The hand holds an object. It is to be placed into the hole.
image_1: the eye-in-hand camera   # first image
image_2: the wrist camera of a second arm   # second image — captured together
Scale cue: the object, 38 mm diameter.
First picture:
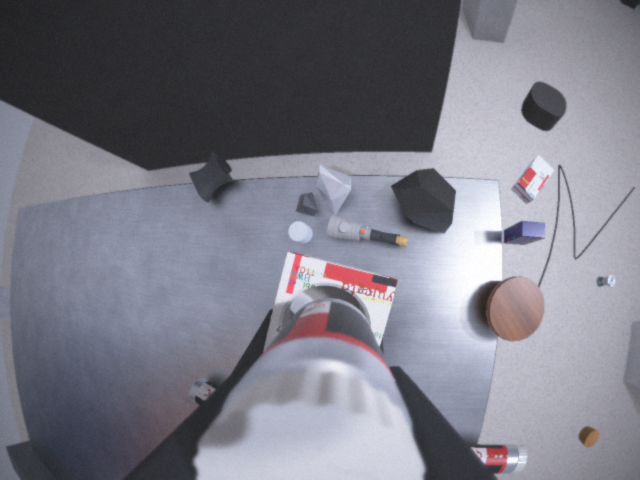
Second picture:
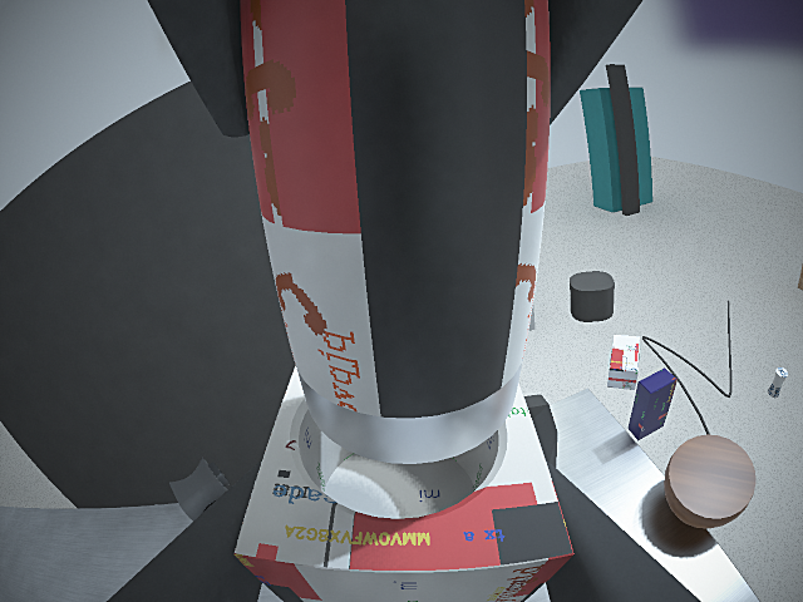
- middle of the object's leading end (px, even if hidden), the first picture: [328, 338]
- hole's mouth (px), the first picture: [324, 328]
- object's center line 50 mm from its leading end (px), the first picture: [322, 386]
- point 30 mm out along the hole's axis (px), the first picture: [323, 347]
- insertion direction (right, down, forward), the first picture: [0.02, 0.06, 1.00]
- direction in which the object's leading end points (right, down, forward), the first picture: [0.06, 0.06, 1.00]
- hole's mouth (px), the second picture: [398, 424]
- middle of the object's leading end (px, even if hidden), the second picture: [410, 385]
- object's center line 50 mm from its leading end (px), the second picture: [397, 82]
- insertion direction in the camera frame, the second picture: [0.00, 0.87, 0.49]
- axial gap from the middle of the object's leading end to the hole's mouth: 12.4 mm
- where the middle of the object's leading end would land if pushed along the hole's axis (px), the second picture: [410, 428]
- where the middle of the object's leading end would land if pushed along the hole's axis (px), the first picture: [328, 331]
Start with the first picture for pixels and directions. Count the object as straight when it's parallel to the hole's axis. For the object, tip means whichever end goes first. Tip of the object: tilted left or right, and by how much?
Right by 2°
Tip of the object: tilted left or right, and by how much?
Right by 2°
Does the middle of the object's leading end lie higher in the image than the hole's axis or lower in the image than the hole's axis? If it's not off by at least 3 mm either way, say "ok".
ok
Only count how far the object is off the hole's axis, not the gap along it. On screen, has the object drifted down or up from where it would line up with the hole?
Down
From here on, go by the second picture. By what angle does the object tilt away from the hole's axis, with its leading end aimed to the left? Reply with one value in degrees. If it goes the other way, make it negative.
-2
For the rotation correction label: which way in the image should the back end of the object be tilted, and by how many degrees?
Right, 2°
